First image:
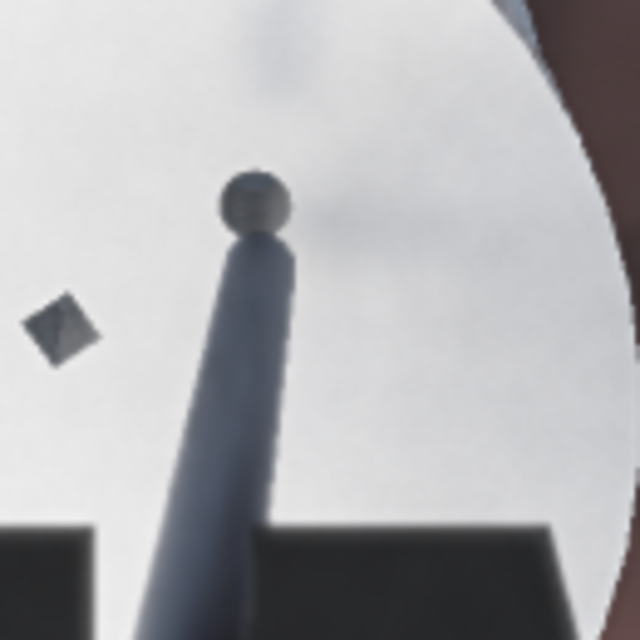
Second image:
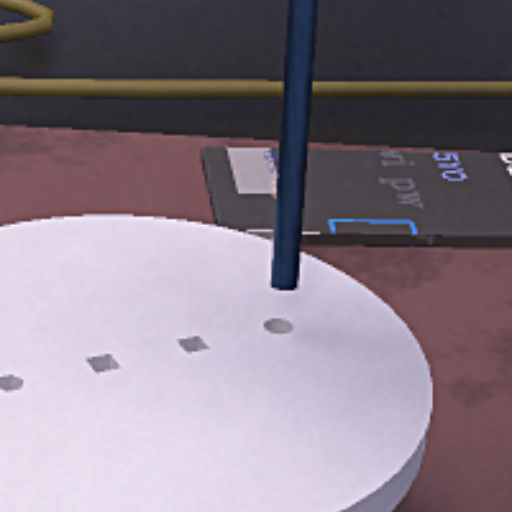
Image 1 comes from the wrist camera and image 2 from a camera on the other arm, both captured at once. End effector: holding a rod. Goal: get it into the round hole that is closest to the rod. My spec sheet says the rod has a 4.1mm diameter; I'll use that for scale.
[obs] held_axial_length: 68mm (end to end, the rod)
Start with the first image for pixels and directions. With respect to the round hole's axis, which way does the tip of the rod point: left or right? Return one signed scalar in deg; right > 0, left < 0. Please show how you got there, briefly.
Tip at (260, 268)
30 mm back along its center line: (230, 439)
If it were straight, that would be at (270, 598)
The difference has a component of 35.3 px left
At about 23.52 px/mm, that's 35.3 / 23.52 = 1.5 mm
Its back end leans asin(1.5 / 30) = 3° that way, so its tip points right
Answer: 3
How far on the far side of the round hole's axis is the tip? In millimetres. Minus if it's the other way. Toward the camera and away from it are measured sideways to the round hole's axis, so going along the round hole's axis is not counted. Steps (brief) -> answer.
The first image: tip at (260, 268), round hole at (255, 205)
The second image: tip at (284, 286), round hole at (278, 326)
Let g be the gap along the axis, d the offset away from the first image's camera, and s the offset to the right in the first image
s ≈ 0.2 mm
In the first image it looks 3.4 mm out along the axis: 0.42 g + 0.91 d = 3.4
In the second image it looks 5.9 mm out along the axis: 0.85 g - 0.52 d = 5.9
Solving: g = 7.2 mm, d = 0.4 mm
Answer: 0.4
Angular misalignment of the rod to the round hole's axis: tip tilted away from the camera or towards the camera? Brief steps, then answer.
If it were straight, the rod would be seen about 26° from end-on
It's seen about 13° from end-on
Its back end leans 26 - 13 = 13° towards the camera, so its tip points away from the camera
Answer: away
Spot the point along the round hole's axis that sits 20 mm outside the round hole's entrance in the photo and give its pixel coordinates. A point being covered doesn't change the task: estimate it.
(259, 379)
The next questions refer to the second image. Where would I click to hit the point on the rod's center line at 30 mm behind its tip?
(298, 77)
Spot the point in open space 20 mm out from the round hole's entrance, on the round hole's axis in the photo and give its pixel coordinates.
(292, 205)
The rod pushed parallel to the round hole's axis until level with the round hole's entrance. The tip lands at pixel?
(279, 328)
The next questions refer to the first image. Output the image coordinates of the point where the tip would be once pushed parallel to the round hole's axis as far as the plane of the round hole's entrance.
(258, 212)
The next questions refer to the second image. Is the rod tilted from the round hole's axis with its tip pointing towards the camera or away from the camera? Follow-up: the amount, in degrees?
towards, 13°
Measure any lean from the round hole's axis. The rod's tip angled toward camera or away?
toward
